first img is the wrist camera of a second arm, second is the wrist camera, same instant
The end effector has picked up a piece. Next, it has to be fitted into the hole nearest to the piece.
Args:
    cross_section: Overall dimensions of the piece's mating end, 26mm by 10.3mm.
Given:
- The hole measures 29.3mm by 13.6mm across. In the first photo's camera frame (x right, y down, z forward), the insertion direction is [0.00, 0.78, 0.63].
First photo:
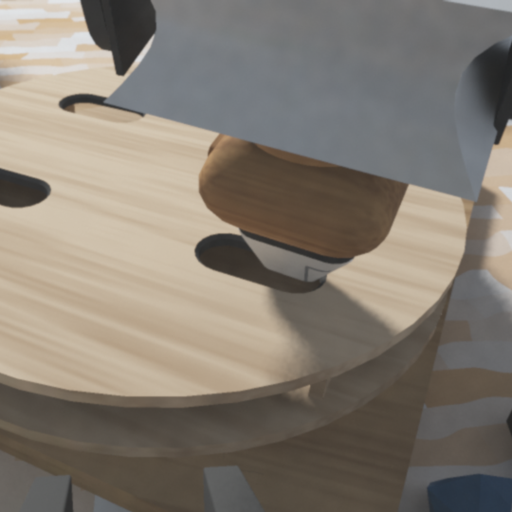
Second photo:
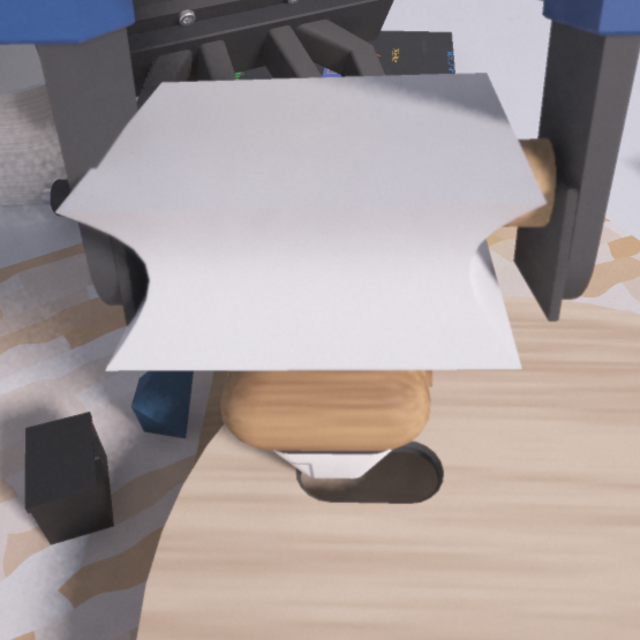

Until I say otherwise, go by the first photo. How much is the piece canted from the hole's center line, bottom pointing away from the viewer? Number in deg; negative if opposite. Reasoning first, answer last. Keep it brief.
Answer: Bottom at (290, 267)
50 mm back along its center line: (324, 64)
If it were straight, that would be at (325, 47)
The difference has a component of 14.2 px toward the viewer
At about 2.08 px/mm, that's 14.2 / 2.08 = 6.8 mm
Its rear end leans asin(6.8 / 50) = 8° that way, so its bottom points away from the viewer
So: 8

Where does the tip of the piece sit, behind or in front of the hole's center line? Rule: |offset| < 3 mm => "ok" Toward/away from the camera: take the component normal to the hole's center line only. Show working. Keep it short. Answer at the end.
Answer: The first photo: bottom at (290, 267), hole at (259, 261)
The second photo: bottom at (334, 468), hole at (369, 470)
Let g be the gap along the axis, d the offset away from the first photo's camera, and s the offset to the right in the first photo
s ≈ 7.2 mm
In the first photo it looks -0.6 mm out along the axis: 0.79 g + 0.61 d - 0.02 s = -0.6
In the second photo it looks 0.0 mm out along the axis: 0.55 g - 0.8 d - 0.24 s = 0.0
Solving: g = 0.7 mm, d = -1.7 mm
So: ok

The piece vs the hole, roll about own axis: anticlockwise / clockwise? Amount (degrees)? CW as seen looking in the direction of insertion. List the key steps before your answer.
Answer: Across its bottom, its midline runs from (264, 259) to (318, 276)
Matched to the hole, that would run from (263, 259) to (318, 276)
So it's rolled about 1° clockwise
So: clockwise, 1 deg

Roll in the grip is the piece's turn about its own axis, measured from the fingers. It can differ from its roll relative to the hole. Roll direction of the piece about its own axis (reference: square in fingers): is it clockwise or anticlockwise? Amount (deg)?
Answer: clockwise, 3 deg
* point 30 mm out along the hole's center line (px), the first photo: (272, 144)
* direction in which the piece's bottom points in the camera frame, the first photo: [0.03, 0.69, 0.73]
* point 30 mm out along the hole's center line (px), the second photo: (372, 376)
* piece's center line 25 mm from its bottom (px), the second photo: (328, 379)
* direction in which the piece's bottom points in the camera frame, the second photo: [0.05, 0.82, 0.57]
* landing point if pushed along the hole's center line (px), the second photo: (334, 470)
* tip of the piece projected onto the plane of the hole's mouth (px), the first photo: (290, 270)

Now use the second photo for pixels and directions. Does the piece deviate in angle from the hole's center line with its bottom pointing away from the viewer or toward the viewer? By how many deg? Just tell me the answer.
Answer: toward, 8 deg

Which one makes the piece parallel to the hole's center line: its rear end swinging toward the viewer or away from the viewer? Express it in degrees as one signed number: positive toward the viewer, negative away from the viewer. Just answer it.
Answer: 8
